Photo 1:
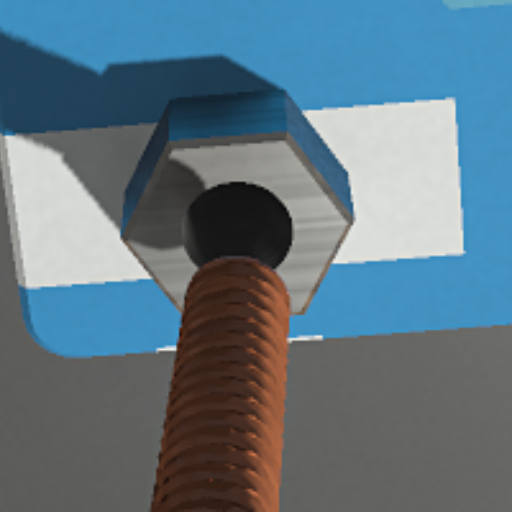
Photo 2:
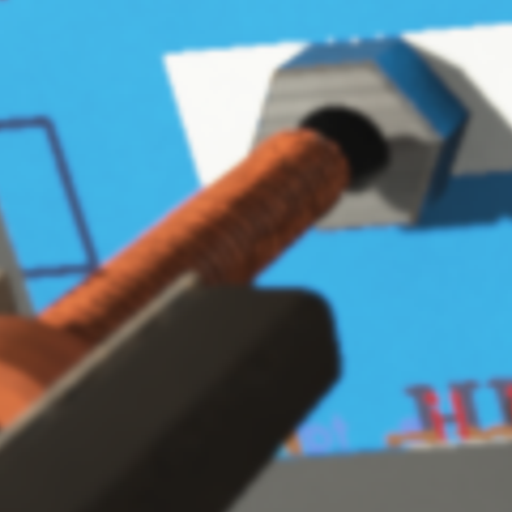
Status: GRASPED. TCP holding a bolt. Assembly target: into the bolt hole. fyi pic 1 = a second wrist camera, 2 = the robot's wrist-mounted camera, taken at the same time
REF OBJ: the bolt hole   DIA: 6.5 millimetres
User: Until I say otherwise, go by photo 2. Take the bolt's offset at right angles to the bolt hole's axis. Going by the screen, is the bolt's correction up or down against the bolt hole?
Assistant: The correction is down on the screen.
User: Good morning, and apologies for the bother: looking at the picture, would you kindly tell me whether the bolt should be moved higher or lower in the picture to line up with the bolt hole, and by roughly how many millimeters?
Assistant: Lower, by 0.7 mm
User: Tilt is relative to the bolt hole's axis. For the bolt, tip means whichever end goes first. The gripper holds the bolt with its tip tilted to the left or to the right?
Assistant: The tip is tilted to the left.
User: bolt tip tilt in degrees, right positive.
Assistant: -4
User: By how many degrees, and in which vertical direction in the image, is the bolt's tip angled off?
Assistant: 3° down
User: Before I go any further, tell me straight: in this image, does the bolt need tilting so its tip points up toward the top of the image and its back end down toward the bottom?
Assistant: Yes
